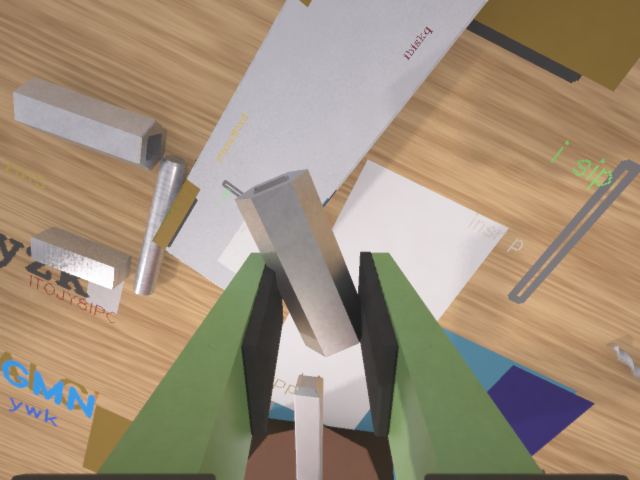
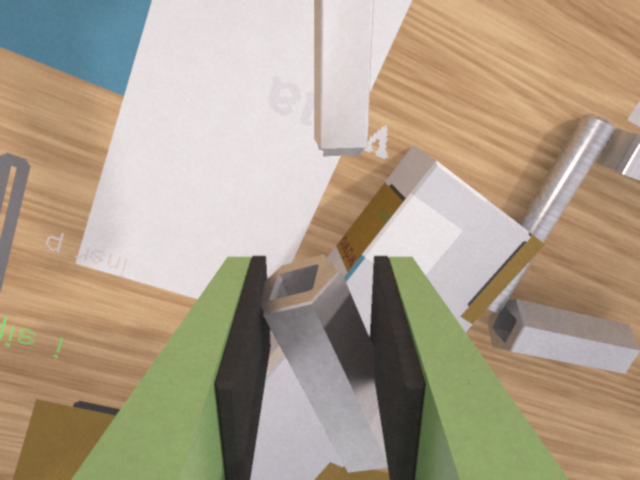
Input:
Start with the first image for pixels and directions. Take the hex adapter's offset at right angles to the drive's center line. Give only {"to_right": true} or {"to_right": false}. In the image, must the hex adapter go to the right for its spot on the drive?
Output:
{"to_right": false}
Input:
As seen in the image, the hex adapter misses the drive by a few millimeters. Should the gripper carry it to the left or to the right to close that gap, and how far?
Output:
To the left, 6.3 mm
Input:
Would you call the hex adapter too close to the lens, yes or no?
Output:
Yes
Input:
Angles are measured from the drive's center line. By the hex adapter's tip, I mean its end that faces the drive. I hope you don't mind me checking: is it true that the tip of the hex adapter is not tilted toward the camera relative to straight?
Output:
No
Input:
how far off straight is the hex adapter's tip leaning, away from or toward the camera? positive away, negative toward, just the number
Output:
-3°
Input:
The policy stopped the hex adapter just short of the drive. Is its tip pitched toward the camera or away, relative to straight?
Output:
Its tip is pitched toward the camera.
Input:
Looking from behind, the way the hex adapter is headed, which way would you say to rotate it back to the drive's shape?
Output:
Clockwise.
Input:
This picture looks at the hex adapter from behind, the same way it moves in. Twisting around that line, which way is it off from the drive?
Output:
Counterclockwise.
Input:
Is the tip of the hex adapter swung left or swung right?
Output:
It's swung right.
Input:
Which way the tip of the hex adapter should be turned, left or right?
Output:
It should be turned to the left.
